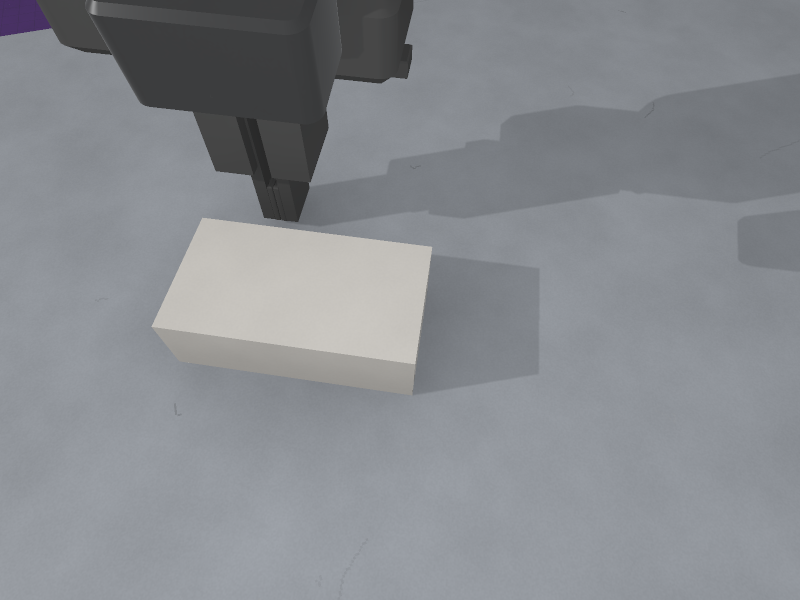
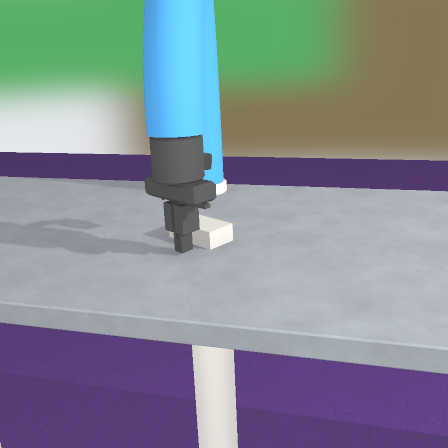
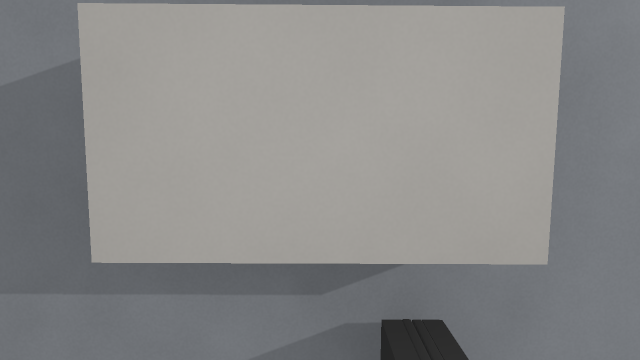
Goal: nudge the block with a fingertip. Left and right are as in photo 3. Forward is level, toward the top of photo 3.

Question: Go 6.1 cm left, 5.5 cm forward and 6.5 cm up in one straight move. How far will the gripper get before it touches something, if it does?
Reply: All the way
